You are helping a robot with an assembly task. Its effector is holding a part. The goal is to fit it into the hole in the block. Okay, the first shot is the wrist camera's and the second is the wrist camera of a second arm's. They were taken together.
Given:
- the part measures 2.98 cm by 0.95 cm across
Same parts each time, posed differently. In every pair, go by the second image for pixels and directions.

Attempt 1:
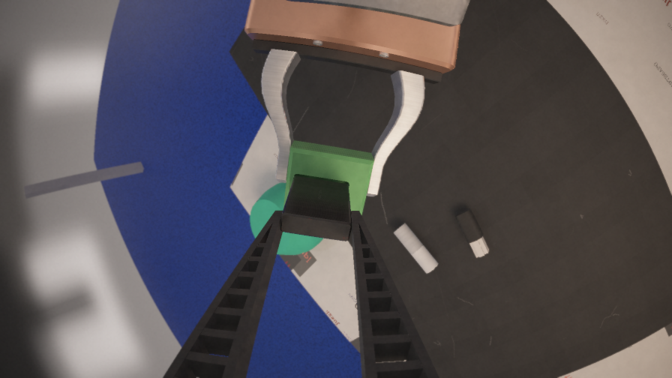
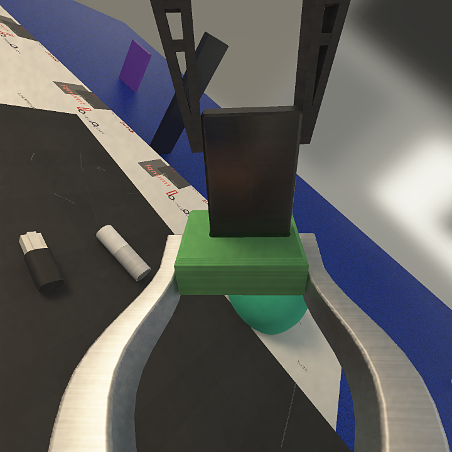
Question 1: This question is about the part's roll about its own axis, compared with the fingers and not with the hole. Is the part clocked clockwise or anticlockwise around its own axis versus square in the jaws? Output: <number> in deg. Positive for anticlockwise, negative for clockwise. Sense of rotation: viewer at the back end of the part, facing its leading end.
-10
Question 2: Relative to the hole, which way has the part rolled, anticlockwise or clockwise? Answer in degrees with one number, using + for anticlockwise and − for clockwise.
0
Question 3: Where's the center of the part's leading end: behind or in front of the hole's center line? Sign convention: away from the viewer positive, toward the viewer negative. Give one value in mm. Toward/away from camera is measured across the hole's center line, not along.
+0.3
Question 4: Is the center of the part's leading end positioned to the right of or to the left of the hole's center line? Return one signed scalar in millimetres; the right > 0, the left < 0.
+0.1
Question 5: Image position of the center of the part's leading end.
(249, 227)
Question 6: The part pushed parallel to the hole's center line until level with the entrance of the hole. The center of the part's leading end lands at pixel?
(249, 229)

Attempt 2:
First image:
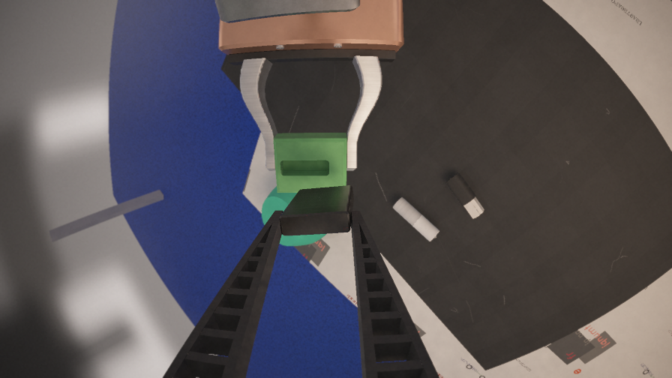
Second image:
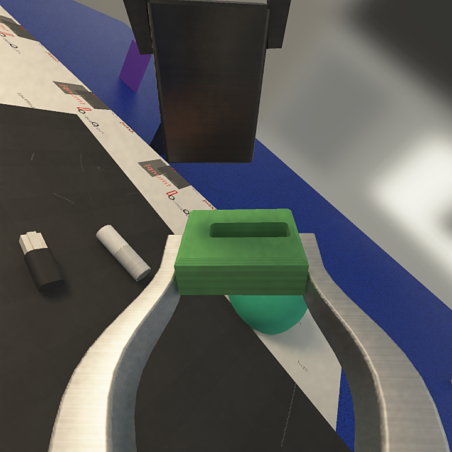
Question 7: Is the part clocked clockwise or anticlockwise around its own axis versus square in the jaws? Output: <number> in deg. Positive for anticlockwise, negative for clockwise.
+6
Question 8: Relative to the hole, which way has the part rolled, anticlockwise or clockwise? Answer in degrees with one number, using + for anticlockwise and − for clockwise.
+7
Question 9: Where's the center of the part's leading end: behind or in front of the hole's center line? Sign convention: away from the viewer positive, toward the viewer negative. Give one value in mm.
+6.4
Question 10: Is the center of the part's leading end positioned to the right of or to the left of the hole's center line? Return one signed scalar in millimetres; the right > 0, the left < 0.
-13.8
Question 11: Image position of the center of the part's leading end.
(209, 157)
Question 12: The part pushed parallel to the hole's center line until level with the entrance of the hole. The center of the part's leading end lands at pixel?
(214, 222)

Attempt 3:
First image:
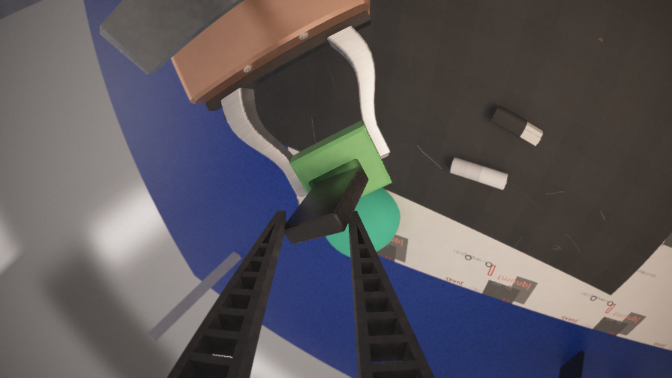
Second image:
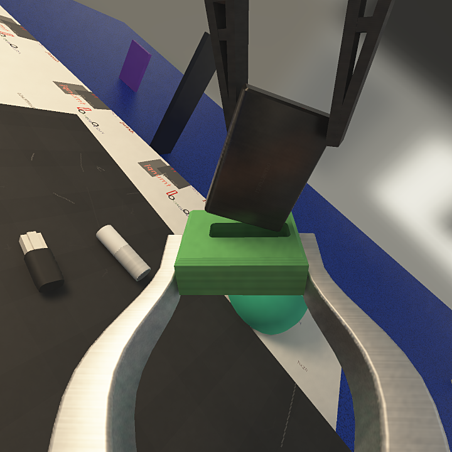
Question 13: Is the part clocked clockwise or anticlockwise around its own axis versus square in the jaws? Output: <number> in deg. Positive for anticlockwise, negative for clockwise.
+31
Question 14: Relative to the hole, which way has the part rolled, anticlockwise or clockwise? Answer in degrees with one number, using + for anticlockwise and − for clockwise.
+2
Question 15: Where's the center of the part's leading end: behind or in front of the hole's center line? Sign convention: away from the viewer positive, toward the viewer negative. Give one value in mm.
+1.3
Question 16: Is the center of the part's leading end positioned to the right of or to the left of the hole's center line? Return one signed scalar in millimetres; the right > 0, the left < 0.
-2.6
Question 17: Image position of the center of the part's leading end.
(242, 216)
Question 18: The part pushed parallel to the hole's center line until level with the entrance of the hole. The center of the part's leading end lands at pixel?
(242, 227)
